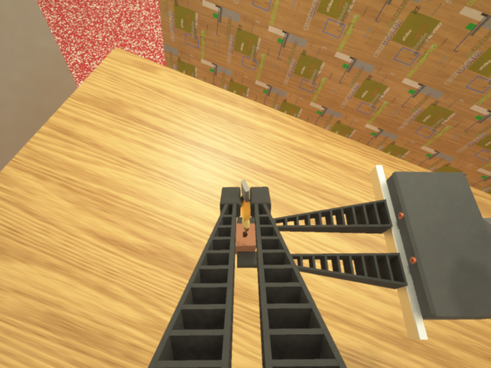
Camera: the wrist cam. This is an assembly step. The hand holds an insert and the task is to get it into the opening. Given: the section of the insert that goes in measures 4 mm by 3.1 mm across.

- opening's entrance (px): [244, 234]
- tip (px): [246, 229]
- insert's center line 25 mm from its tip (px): [245, 211]
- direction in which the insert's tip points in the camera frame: [0.01, 0.54, 0.84]
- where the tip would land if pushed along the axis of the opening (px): [246, 234]
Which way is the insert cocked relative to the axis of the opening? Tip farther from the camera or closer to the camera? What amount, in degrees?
5° closer
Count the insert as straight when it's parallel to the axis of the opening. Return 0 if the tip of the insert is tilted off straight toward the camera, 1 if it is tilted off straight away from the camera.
0
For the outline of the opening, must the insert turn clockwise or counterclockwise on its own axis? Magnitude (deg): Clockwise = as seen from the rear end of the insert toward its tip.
Hard to tell from this view: somewhere between 29° clockwise and 14° counterclockwise. A closer look or another angle would help.
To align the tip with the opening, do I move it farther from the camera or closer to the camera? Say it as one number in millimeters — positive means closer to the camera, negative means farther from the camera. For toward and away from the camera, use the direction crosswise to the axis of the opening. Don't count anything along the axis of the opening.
0
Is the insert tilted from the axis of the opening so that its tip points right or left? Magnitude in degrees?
0°
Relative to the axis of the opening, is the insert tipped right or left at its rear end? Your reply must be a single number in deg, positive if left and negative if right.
0
